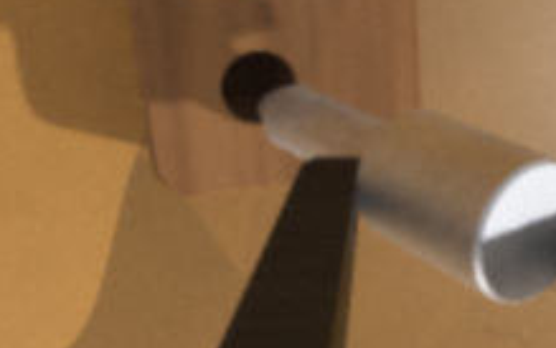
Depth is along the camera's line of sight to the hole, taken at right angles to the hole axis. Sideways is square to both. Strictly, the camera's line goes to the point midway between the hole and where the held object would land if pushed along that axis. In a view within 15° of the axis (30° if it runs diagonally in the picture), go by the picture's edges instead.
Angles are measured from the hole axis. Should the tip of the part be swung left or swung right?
It should be swung right.
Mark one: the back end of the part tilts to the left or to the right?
right
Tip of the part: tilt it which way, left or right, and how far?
19° to the right
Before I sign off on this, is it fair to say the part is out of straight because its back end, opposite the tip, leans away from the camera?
Yes
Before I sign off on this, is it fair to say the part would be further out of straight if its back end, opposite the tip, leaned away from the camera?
Yes
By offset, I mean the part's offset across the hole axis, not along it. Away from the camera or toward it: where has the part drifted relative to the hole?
Away from it
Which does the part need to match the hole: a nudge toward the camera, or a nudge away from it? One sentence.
It needs a nudge toward the camera.
